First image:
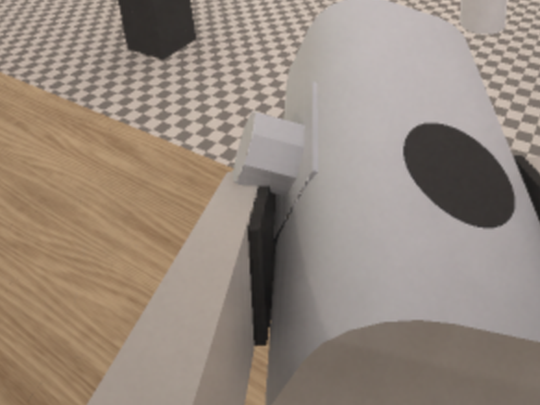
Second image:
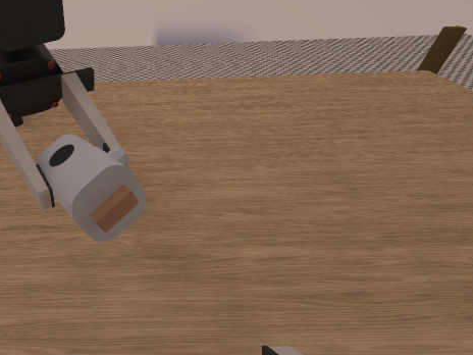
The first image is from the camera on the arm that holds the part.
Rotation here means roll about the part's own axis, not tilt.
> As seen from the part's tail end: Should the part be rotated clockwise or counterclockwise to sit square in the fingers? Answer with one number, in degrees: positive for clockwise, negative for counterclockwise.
-24.3
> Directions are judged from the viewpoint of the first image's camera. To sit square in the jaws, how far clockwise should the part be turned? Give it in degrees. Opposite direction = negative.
-24.3
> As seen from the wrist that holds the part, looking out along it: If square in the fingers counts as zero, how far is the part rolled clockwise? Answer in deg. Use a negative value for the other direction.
24.3
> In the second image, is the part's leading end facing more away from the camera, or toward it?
Toward
